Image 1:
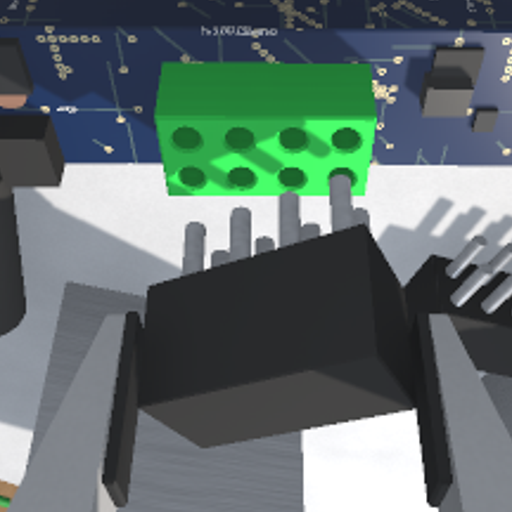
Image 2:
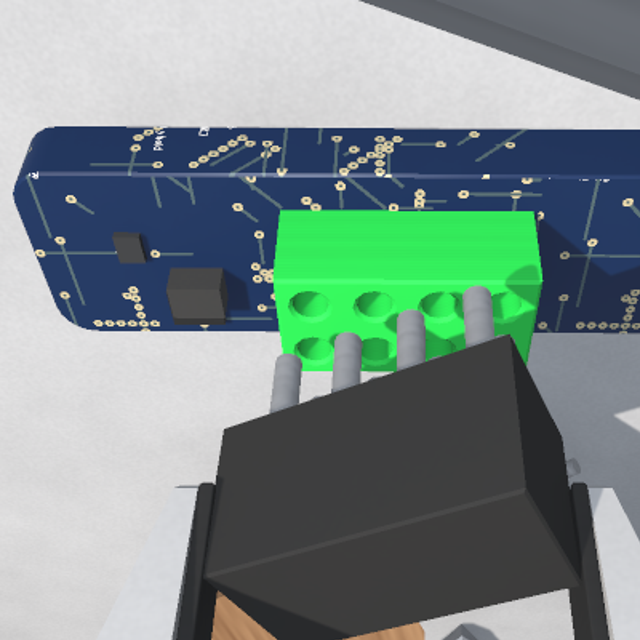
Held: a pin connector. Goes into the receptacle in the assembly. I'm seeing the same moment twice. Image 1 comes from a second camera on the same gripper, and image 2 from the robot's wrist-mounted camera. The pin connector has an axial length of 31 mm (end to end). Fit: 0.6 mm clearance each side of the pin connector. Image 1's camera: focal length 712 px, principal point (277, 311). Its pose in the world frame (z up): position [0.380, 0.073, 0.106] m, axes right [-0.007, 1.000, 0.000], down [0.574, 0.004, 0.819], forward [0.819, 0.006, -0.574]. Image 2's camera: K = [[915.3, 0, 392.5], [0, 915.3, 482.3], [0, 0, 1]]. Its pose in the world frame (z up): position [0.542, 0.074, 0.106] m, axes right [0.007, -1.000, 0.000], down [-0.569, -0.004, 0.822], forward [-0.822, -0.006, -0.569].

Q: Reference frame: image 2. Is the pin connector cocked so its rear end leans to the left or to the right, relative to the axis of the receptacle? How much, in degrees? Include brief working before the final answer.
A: Leading end at (394, 353)
30 mm back along its center line: (392, 569)
If it were straight, that would be at (394, 578)
The difference has a component of 1.7 px to the left
At about 10.15 px/mm, that's 1.7 / 10.15 = 0.2 mm
Its rear end leans asin(0.2 / 30) = 0° that way
Final answer: 0°
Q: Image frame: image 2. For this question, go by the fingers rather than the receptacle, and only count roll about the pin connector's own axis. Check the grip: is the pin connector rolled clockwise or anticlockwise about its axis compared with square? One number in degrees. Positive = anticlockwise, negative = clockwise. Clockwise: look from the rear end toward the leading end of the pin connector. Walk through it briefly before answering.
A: Across its leading end, its midline runs from (297, 387) to (499, 317)
Square in the fingers, that would run from (282, 353) to (506, 354)
So it's rolled about 25° anticlockwise
Final answer: 25
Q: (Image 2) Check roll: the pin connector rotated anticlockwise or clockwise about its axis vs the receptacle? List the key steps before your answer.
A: Across its leading end, its midline runs from (297, 387) to (499, 317)
Matched to the receptacle, that would run from (282, 352) to (506, 355)
So it's rolled about 26° anticlockwise
Final answer: anticlockwise
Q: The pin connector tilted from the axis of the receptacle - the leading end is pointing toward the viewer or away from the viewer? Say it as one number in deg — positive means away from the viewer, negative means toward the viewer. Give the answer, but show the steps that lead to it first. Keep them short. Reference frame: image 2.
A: Leading end at (394, 353)
30 mm back along its center line: (392, 569)
If it were straight, that would be at (394, 578)
The difference has a component of 8.2 px toward the viewer
At about 4.95 px/mm, that's 8.2 / 4.95 = 1.7 mm
Its rear end leans asin(1.7 / 30) = 3° that way, so its leading end points away from the viewer
Final answer: 3
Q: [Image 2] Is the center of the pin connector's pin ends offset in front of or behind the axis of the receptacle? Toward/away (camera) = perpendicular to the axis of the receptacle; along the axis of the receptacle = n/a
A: in front
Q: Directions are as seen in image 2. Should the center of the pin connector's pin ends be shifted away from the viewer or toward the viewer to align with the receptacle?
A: away
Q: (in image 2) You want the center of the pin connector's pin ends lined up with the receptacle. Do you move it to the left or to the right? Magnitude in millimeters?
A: right, 1.5 mm
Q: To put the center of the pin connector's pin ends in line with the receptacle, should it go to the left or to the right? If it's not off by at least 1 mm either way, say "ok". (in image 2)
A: right
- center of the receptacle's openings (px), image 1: (266, 160)
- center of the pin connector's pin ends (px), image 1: (276, 221)
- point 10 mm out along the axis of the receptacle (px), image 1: (265, 207)
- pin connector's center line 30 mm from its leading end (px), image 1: (277, 398)
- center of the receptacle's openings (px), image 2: (406, 330)
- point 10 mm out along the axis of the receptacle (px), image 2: (407, 390)
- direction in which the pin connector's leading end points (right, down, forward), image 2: [0.01, -0.79, 0.61]
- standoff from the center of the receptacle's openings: 8.4 mm
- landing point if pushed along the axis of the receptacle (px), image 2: (394, 303)
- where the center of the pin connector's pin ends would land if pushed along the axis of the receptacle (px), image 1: (276, 182)
